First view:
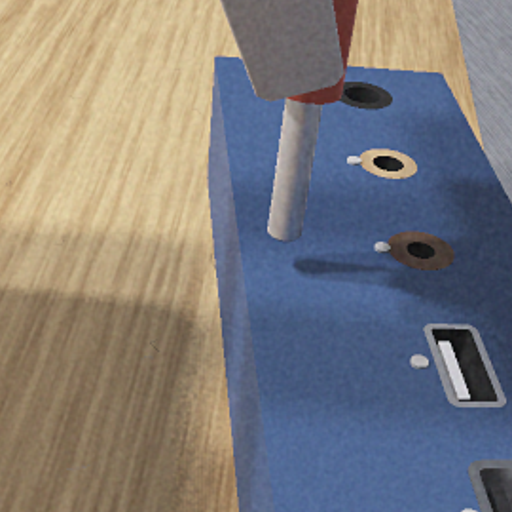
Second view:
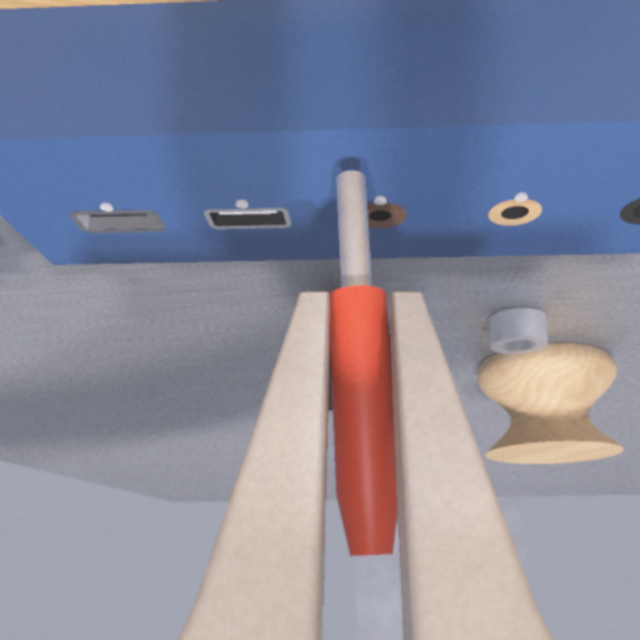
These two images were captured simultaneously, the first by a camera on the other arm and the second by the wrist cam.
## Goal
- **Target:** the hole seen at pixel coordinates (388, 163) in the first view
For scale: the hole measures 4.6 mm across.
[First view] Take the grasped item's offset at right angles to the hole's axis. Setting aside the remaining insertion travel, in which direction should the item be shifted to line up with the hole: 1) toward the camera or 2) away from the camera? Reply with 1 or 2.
2

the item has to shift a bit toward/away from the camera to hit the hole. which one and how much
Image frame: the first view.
away, 29.7 mm

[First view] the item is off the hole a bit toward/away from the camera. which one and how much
toward, 29.7 mm

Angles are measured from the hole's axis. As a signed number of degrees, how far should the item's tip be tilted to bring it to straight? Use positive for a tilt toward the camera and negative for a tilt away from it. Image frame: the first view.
-3°

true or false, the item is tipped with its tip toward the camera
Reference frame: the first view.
true

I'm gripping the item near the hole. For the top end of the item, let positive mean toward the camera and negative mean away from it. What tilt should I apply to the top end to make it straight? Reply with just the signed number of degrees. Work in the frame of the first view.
3

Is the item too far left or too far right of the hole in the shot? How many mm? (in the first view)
Left, 11.8 mm

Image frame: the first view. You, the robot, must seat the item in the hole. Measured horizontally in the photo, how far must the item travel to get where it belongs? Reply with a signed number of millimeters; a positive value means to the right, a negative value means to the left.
+11.8 mm
